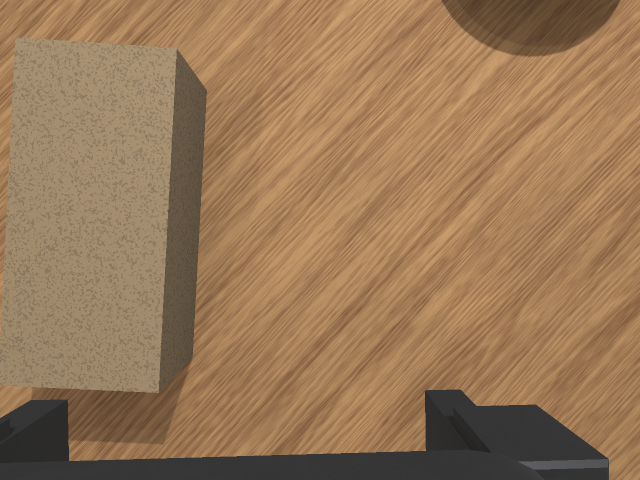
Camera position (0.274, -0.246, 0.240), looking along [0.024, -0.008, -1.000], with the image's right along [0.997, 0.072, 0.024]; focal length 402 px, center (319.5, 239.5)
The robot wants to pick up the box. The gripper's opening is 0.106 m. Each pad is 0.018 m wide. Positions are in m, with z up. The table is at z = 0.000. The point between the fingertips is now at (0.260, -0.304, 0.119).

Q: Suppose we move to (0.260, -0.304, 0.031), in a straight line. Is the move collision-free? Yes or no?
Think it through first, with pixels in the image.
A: Path of the gripper's tip: (249, 423) to (275, 344)
Height above the table: 0.119 m to 0.031 m
After 0.066 m, a finger hits the box at (154, 377).
Answer: No

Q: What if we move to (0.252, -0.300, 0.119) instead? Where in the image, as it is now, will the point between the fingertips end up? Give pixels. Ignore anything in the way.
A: (223, 407)

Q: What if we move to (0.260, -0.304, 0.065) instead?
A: (268, 365)

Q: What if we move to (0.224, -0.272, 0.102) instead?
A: (157, 299)

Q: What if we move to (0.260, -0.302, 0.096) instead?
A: (259, 388)

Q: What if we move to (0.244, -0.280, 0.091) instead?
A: (223, 321)

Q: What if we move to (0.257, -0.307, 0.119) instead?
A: (240, 432)
